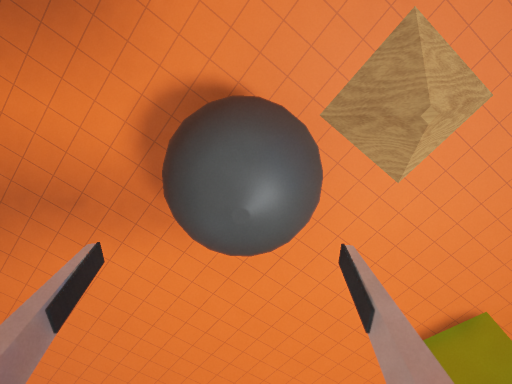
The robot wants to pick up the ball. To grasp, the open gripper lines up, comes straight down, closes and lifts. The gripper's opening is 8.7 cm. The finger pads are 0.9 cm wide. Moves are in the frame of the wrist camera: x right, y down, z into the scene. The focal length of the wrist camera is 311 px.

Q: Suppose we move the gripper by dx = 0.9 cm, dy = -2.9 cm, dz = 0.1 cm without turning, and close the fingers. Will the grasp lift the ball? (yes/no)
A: yes
